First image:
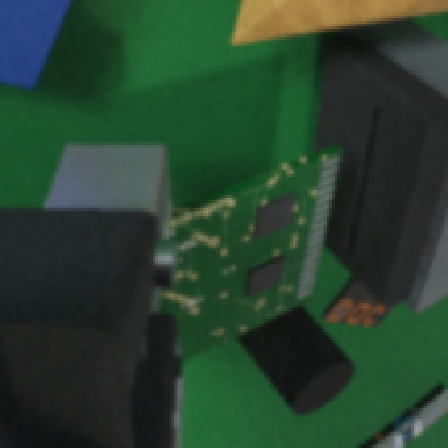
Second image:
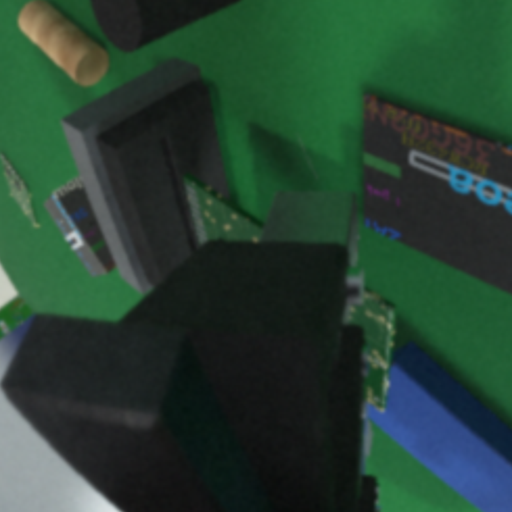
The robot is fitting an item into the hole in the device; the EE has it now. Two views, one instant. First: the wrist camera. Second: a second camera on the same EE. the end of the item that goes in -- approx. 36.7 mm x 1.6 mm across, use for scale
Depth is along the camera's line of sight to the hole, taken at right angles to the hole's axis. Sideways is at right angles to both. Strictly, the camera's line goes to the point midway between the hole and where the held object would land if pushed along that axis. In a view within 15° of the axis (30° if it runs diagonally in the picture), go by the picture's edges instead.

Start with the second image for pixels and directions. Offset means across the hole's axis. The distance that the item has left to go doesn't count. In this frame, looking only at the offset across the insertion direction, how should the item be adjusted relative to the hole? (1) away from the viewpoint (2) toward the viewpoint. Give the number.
1

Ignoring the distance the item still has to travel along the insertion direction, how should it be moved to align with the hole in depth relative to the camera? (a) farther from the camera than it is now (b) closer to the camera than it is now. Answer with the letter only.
a

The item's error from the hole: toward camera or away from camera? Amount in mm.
Toward camera, 2.8 mm.

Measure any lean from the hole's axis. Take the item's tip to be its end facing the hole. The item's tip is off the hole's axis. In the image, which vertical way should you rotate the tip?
Down

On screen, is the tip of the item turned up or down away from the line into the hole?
up

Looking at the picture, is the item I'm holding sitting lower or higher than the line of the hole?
lower

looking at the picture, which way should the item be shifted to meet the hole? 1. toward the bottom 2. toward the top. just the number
2

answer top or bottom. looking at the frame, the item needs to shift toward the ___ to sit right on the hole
top
